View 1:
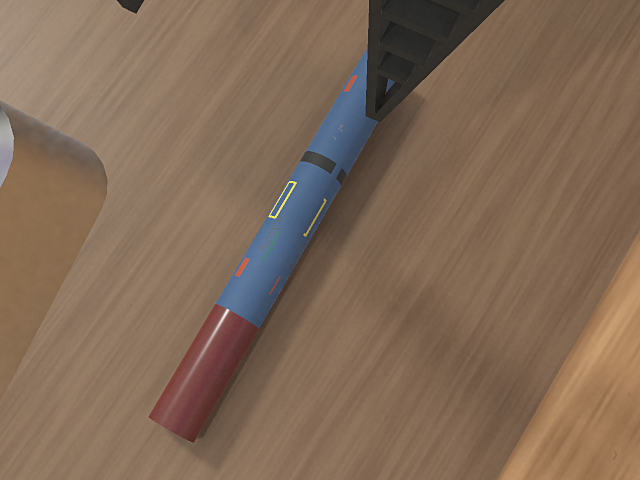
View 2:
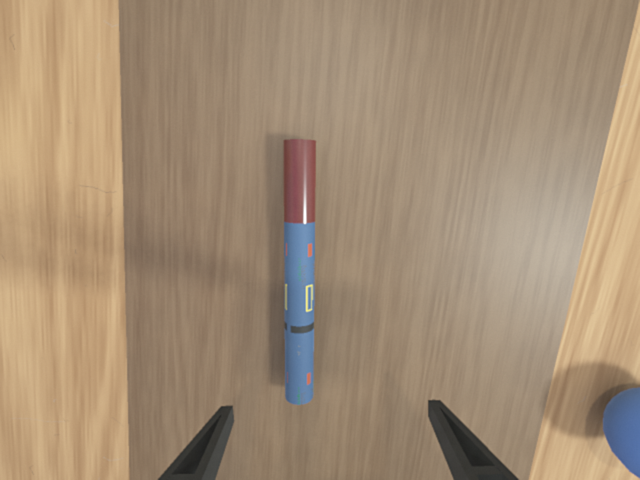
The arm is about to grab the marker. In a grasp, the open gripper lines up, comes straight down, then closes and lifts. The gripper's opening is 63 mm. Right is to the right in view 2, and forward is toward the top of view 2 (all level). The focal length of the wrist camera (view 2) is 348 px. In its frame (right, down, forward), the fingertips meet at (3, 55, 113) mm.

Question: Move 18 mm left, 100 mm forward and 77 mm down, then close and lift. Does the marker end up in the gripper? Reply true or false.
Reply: false
